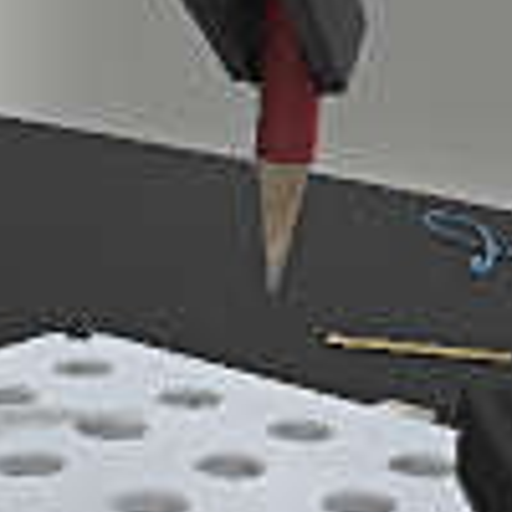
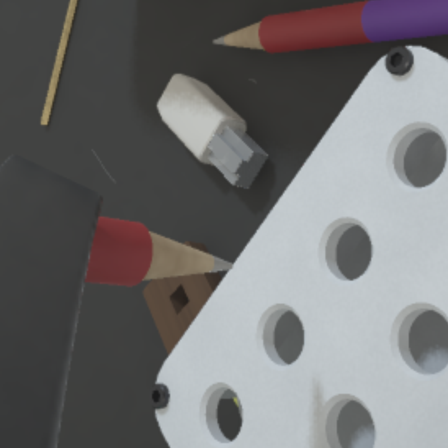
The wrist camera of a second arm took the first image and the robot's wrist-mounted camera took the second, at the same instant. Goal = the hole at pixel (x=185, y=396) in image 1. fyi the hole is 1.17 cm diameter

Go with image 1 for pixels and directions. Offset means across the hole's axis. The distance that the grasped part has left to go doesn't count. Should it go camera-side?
No.
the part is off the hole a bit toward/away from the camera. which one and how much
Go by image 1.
toward, 3.9 mm
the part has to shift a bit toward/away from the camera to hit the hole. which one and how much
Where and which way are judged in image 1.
away, 3.9 mm
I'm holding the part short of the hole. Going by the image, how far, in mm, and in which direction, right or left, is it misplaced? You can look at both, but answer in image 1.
14.0 mm, right
